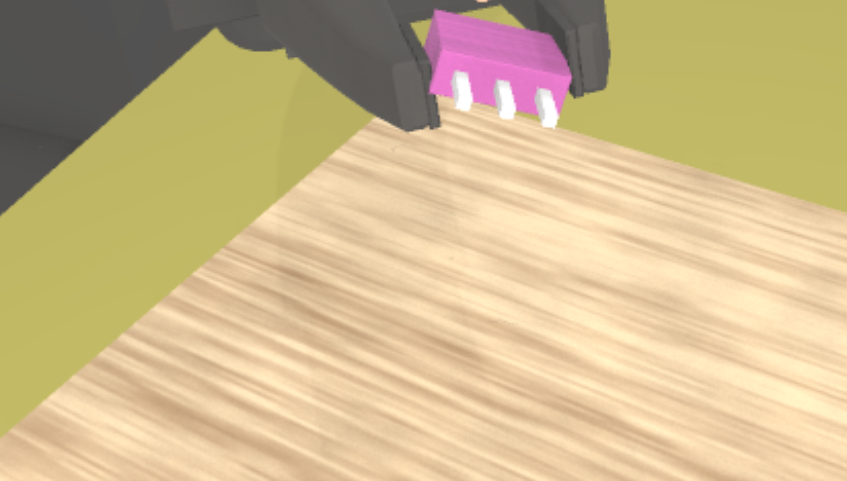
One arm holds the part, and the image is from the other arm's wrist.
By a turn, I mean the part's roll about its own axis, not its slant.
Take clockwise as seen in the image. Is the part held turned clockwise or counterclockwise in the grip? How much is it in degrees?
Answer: 22 deg clockwise

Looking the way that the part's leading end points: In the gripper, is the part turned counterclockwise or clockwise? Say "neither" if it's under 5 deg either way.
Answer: counterclockwise

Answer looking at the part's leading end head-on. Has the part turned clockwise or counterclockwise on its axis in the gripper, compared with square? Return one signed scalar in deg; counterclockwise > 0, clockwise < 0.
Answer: -22

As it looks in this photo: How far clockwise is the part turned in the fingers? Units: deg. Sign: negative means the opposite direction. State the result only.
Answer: 22
